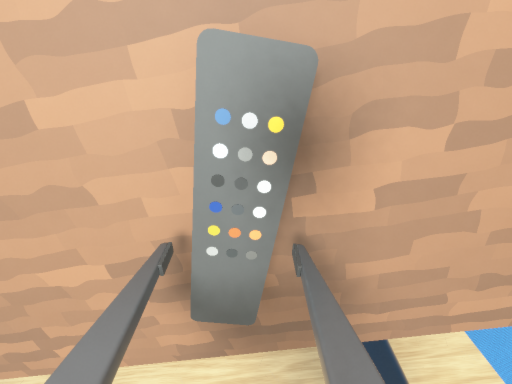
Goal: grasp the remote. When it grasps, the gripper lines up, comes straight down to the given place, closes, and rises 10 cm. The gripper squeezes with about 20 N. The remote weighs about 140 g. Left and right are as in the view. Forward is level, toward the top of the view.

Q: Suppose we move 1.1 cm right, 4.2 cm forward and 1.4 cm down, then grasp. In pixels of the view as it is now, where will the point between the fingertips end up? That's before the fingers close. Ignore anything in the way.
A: (251, 173)

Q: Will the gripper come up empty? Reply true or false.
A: false

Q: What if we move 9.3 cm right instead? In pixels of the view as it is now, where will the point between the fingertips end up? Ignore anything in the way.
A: (387, 246)
